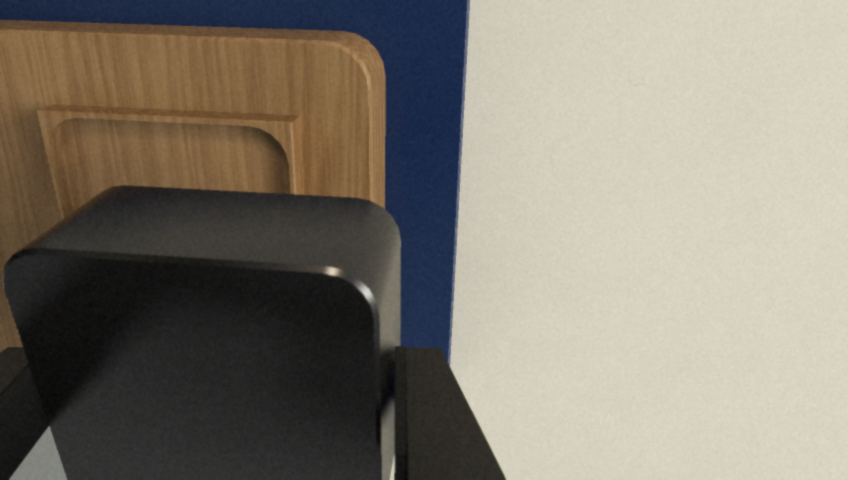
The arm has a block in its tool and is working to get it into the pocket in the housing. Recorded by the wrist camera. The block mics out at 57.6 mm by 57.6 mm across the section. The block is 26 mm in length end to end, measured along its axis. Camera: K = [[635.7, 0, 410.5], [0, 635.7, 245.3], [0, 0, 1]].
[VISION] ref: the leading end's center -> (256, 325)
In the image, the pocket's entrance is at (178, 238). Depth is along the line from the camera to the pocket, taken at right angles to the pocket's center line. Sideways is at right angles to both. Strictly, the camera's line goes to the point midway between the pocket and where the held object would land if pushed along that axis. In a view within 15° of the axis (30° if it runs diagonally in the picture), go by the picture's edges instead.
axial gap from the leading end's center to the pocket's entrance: 37.4 mm
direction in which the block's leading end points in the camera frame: [0.11, -0.46, 0.88]
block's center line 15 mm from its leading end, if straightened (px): (228, 369)
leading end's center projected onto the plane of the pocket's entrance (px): (305, 247)
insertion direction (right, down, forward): [0.11, -0.41, 0.91]
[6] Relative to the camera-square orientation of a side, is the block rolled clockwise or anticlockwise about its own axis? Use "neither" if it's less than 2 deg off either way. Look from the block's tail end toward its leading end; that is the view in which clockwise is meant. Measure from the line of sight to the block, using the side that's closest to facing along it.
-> anticlockwise
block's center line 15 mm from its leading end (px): (228, 373)
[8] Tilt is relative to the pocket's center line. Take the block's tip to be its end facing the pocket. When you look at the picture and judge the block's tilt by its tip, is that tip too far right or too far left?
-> The tip is too far left.
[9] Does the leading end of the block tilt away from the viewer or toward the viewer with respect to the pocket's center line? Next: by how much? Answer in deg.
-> 2.3 deg toward
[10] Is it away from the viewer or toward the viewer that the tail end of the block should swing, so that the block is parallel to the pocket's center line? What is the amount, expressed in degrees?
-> 2.3 deg toward
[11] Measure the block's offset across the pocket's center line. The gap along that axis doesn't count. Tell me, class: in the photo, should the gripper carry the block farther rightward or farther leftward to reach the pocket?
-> It should carry it farther leftward.
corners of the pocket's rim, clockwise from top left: (41, 116), (286, 127), (299, 347), (89, 330)
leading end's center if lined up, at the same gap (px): (97, 312)
